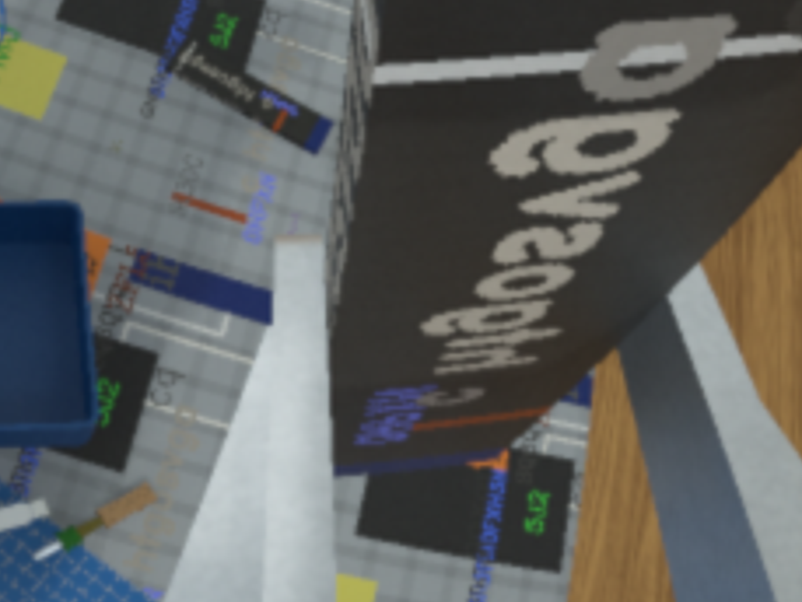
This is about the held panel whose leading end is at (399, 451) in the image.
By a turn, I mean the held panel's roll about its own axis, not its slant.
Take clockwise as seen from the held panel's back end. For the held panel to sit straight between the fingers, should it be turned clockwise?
Yes

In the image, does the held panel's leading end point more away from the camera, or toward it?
Away

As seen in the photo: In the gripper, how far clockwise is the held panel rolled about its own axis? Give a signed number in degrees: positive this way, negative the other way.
-4
